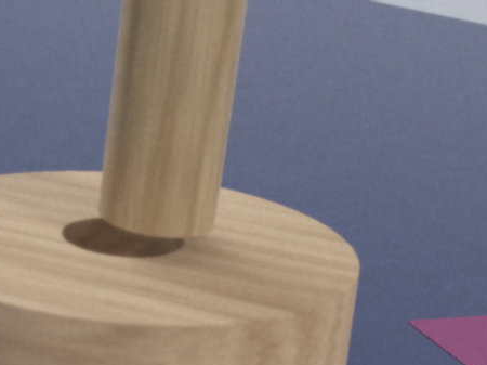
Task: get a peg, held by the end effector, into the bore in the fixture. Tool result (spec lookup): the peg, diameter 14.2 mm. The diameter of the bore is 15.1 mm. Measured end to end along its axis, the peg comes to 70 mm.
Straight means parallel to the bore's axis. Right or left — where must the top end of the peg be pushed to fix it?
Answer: It must be pushed to the left.
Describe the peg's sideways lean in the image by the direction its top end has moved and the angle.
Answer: Right, 2°
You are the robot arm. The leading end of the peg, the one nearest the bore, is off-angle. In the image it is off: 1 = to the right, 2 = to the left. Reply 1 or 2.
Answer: 2
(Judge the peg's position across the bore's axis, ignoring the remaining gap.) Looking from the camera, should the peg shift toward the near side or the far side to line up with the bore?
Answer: Far side
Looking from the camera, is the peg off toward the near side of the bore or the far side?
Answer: Near side
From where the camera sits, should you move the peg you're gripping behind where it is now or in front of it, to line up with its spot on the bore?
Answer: Behind
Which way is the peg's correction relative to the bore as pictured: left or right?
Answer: Left
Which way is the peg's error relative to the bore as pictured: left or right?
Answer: Right
